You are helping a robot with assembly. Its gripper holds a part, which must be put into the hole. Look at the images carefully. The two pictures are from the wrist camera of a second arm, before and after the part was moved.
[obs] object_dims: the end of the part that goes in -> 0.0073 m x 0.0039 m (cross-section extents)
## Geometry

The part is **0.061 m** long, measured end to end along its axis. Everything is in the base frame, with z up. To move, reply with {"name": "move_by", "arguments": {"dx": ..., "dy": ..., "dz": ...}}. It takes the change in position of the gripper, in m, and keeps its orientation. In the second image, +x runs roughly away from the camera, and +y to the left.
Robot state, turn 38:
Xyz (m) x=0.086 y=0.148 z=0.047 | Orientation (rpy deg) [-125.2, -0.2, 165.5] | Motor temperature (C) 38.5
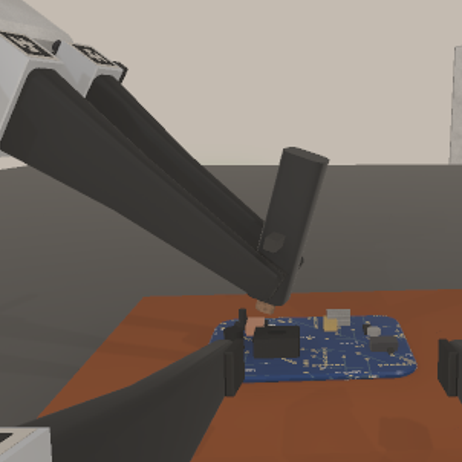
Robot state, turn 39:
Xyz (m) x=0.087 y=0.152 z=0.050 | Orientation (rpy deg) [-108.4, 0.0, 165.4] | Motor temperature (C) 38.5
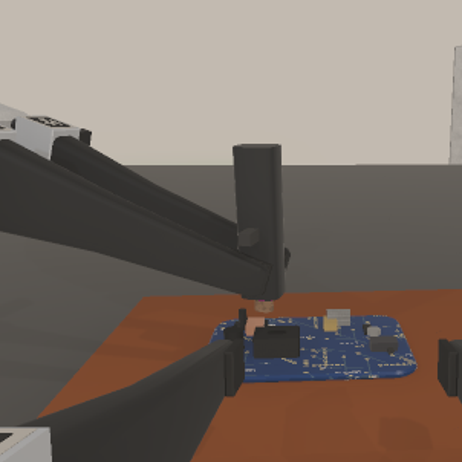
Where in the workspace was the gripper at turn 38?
x=0.086 y=0.148 z=0.047

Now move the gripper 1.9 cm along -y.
{"name": "move_by", "arguments": {"dx": 0.000, "dy": -0.019, "dz": 0.000}}
